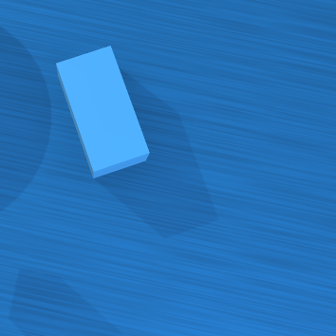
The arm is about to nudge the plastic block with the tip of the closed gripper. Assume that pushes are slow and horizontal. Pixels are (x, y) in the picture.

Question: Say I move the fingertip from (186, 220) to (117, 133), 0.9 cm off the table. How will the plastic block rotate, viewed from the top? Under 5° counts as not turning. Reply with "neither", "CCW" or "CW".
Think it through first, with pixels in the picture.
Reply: In the picture, it goes mostly up.
The center of mass is at (101, 113).
The push's line passes through the center of mass.
Pushing up, through the center of mass, slides it with almost no turn.
Answer: neither
